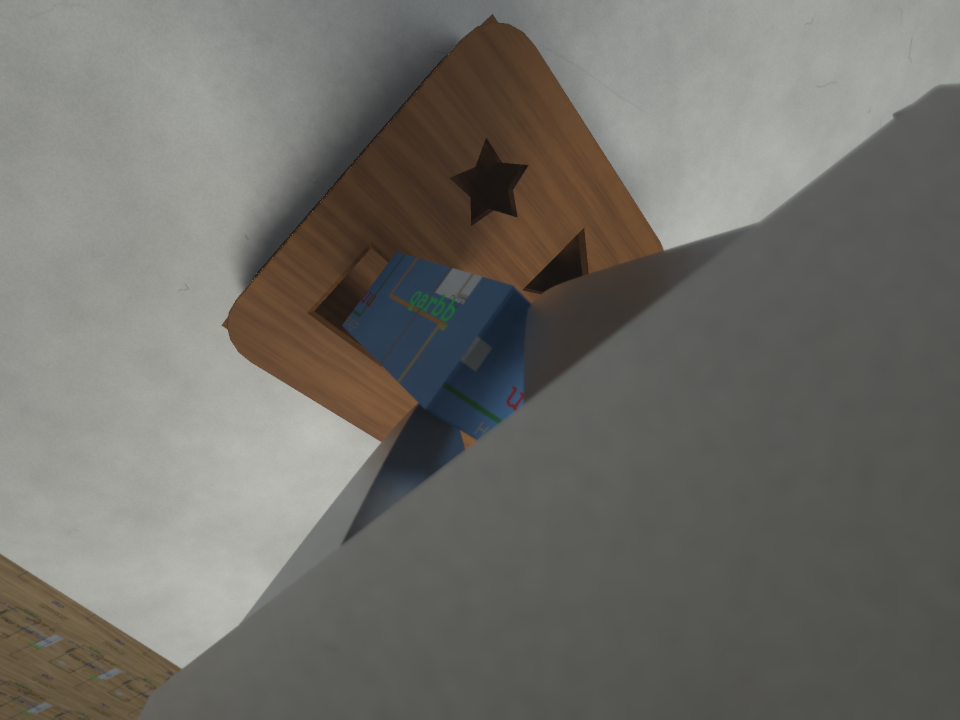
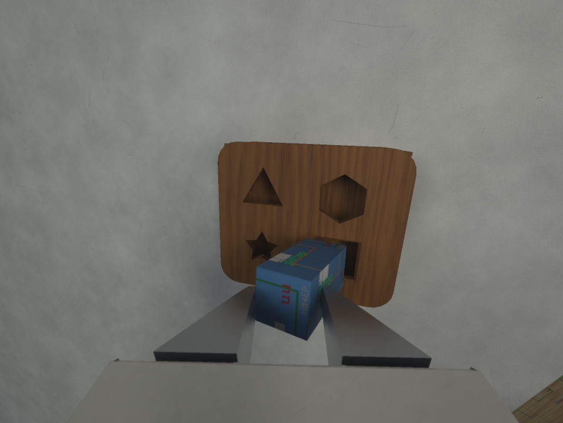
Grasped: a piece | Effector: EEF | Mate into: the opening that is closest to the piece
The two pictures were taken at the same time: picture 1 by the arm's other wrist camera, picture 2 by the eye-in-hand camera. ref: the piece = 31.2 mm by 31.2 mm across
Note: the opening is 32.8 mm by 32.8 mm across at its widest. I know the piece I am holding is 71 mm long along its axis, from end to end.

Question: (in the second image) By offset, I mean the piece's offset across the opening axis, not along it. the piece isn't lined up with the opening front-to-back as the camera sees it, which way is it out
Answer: forward, toward the camera
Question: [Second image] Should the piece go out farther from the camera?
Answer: Yes
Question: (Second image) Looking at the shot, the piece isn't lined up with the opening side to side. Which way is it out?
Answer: Left
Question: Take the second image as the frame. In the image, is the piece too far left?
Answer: Yes
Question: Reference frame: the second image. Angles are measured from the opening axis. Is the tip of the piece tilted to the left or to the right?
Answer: The tip is tilted to the right.
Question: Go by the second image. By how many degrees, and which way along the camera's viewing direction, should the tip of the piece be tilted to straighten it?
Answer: 6° toward the camera
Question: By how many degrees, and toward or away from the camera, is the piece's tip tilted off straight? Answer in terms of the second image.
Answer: 6 degrees, away from the camera.
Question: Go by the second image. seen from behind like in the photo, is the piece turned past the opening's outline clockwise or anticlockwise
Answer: anticlockwise
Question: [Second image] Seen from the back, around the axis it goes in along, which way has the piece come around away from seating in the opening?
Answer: Counterclockwise
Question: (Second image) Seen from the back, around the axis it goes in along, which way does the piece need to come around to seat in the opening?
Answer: Clockwise
